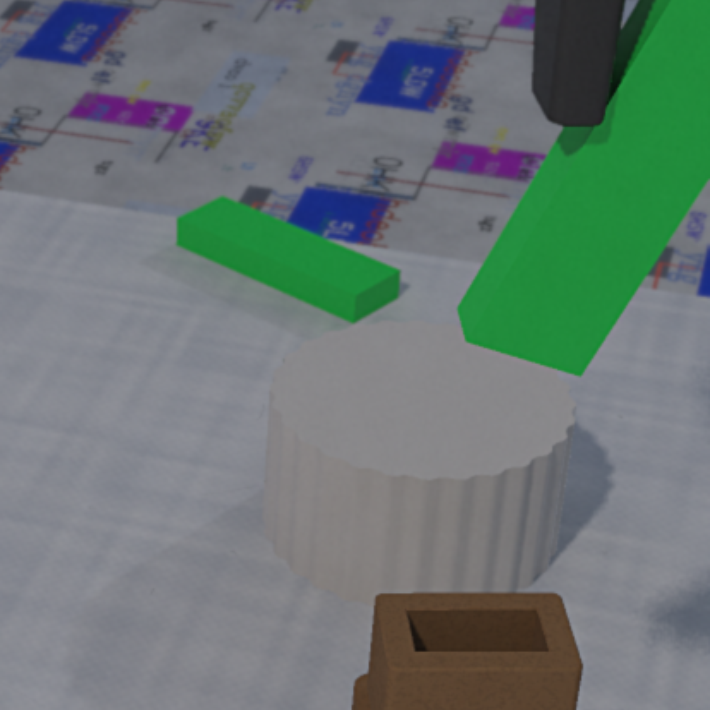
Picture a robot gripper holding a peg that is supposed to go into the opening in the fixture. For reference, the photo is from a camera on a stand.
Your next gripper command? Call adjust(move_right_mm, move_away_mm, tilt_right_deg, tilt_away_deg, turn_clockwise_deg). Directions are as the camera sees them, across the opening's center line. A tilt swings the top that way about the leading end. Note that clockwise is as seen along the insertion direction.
adjust(-0.7, 3.9, -21, 0, 2)

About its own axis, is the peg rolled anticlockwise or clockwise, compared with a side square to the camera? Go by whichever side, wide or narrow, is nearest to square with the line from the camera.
Anticlockwise
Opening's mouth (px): (477, 629)
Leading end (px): (518, 342)
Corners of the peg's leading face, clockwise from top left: (456, 308), (569, 342), (580, 377), (465, 342)
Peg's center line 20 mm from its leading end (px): (592, 223)
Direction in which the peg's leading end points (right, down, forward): [-0.34, 0.73, 0.60]
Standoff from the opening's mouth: 5.14 cm
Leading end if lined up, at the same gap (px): (515, 327)
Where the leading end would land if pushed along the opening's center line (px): (479, 645)
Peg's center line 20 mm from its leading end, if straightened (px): (535, 208)
